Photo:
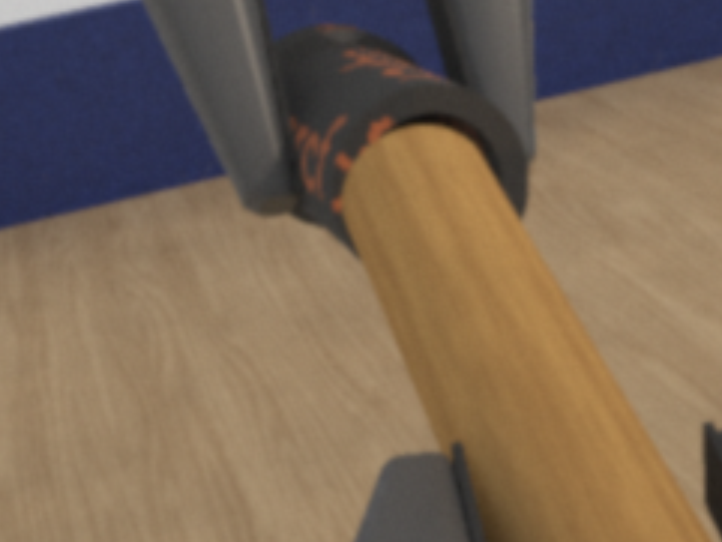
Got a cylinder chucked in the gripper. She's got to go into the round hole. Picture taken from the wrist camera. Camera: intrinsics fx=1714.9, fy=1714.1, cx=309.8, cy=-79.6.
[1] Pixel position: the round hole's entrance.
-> [432, 186]
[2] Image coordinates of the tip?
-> [415, 193]
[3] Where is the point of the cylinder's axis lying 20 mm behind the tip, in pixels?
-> [491, 343]
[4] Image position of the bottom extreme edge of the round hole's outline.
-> [431, 259]
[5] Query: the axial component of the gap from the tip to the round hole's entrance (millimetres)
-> 9.6
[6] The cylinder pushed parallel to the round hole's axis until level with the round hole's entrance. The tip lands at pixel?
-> [382, 171]
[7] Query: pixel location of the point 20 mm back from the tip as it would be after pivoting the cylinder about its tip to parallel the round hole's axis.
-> [503, 252]
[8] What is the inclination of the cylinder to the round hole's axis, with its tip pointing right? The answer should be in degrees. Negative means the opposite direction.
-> 1
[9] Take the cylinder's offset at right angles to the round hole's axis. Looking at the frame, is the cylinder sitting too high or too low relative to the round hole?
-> Too high
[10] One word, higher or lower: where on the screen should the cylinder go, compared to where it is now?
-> lower
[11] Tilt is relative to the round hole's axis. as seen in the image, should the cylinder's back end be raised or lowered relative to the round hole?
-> it should be raised.
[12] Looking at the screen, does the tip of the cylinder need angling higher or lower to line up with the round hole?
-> Lower
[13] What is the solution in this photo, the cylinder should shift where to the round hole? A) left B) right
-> B
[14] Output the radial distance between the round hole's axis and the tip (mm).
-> 4.5
